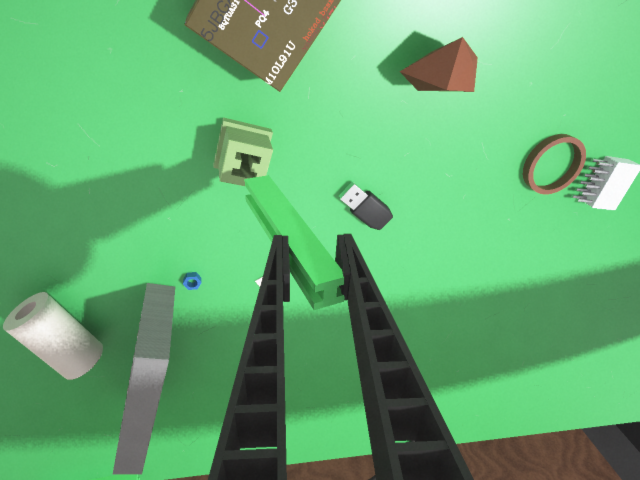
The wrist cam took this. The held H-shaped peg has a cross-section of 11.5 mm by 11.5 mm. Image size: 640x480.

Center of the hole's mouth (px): (246, 166)
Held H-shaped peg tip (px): (257, 188)
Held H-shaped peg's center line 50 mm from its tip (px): (299, 248)
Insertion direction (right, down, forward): [-0.19, -0.54, 0.82]
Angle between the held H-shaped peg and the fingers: 21°
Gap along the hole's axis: 11.1 mm
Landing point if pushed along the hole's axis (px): (254, 178)
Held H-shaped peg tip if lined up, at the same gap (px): (248, 175)
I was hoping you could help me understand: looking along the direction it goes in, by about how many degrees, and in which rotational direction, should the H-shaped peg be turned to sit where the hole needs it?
16° clockwise
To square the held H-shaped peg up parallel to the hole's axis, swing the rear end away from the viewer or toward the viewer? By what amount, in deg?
Toward, 5°
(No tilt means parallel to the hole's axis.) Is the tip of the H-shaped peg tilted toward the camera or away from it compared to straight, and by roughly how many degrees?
Toward the camera, 5°
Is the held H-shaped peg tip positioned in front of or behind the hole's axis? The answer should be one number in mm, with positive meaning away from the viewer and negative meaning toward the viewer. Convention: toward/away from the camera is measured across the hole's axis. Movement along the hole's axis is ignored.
+7.1
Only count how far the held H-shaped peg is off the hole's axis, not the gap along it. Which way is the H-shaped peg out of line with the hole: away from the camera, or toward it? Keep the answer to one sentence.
It is out of line away from the camera.
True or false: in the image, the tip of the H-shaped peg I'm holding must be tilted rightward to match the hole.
True
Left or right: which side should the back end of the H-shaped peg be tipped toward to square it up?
Left
